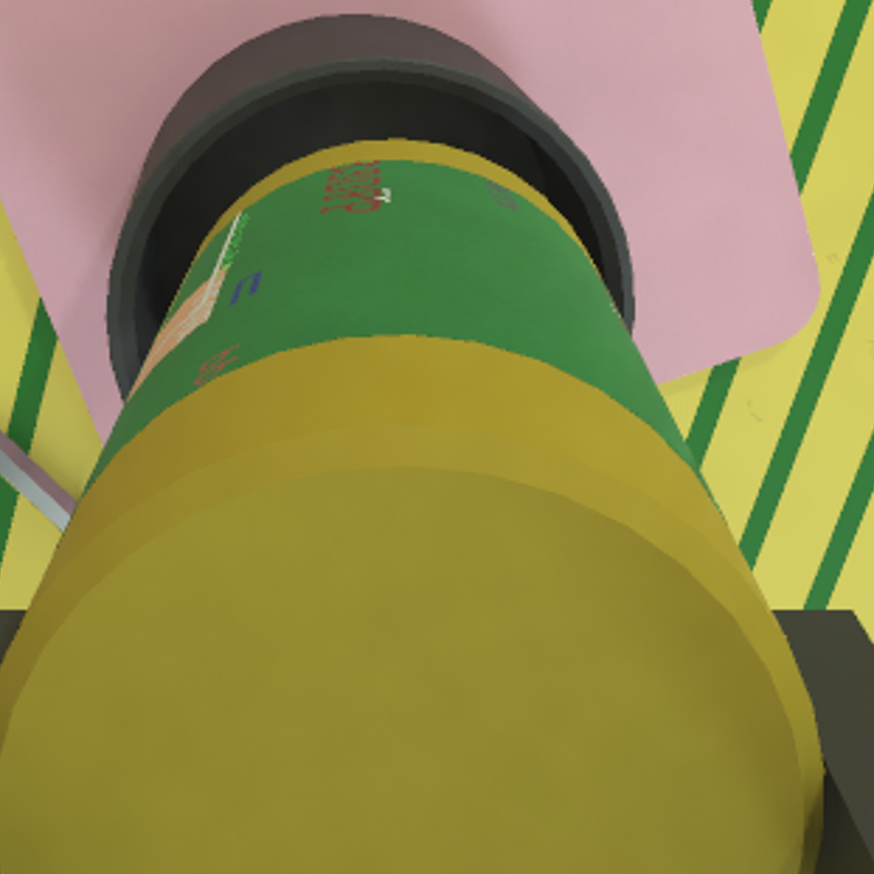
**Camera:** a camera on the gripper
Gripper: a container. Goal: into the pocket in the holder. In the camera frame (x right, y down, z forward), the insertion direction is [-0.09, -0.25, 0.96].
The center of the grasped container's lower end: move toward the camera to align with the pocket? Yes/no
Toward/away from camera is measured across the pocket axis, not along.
yes
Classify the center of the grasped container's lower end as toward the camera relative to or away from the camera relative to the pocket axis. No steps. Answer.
away
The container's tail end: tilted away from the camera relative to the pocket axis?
no
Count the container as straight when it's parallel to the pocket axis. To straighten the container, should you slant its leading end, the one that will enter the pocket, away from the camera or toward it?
toward
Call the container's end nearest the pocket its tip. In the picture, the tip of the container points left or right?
right
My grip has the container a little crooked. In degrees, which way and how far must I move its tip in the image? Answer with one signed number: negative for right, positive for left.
5°
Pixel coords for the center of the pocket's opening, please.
(375, 320)
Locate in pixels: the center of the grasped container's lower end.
(392, 349)
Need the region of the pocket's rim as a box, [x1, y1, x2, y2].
[133, 84, 608, 537]
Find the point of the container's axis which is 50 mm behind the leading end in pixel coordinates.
(394, 512)
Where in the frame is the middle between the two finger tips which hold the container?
(396, 649)
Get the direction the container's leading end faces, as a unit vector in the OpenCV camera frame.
[0.00, -0.24, 0.97]
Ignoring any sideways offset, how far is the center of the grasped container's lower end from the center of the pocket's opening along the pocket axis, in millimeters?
6.2 mm
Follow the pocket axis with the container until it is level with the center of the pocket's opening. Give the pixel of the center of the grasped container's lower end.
(388, 334)
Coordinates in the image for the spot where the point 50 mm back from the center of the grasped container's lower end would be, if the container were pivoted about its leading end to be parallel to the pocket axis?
(435, 518)
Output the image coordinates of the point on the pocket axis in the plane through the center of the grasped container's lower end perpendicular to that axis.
(378, 335)
